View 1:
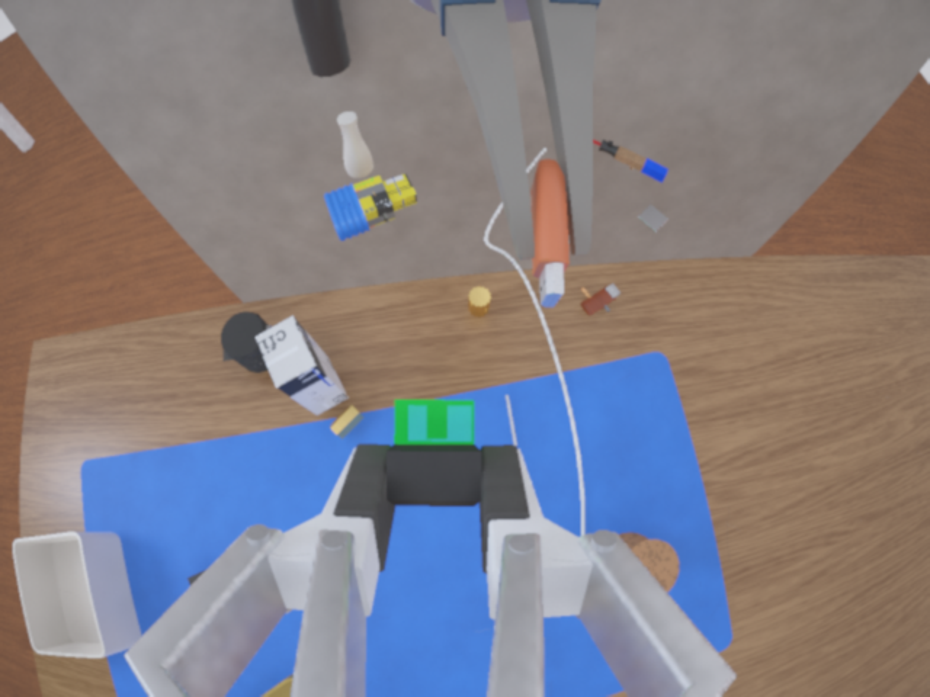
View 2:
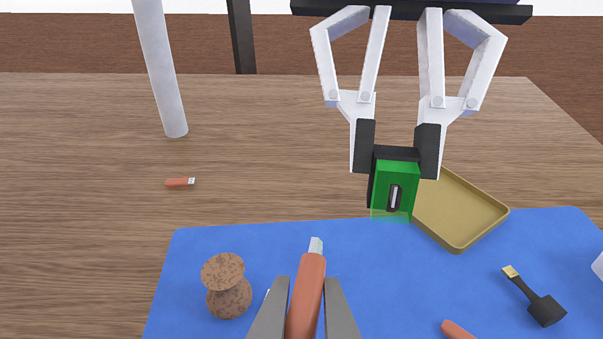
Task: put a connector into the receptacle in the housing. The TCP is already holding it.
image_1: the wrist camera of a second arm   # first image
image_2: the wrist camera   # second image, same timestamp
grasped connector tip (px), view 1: (550, 300)
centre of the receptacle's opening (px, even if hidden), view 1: (437, 402)
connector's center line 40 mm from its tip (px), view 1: (546, 178)
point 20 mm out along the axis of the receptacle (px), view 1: (438, 325)
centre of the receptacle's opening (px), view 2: (394, 198)
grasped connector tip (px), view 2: (316, 250)
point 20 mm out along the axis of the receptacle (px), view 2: (398, 227)
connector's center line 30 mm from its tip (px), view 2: (303, 317)
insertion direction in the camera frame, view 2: [0.13, -0.48, 0.87]
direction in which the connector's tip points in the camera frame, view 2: [0.16, -0.49, 0.86]
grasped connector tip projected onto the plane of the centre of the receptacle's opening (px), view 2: (323, 206)
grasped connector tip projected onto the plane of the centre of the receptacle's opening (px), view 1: (554, 403)

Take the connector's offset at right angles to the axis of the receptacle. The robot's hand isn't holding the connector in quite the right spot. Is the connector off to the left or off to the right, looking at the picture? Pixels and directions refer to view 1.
It's off to the right.

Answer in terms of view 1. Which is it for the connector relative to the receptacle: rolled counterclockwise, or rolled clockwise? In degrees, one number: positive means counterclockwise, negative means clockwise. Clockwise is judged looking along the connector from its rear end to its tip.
0

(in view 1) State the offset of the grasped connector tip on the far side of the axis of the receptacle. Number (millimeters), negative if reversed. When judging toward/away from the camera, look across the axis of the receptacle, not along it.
10.6

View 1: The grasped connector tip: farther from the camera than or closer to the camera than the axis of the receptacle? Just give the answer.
farther

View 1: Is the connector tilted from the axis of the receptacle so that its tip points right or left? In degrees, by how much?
left, 2°

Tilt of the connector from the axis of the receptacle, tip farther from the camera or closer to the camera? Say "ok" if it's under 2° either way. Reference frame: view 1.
ok

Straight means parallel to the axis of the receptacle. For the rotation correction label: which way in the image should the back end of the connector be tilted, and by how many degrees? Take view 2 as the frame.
Right, 2°

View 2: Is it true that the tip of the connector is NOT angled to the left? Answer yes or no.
yes

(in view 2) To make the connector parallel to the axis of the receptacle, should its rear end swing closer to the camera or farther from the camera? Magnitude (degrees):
closer, 1°
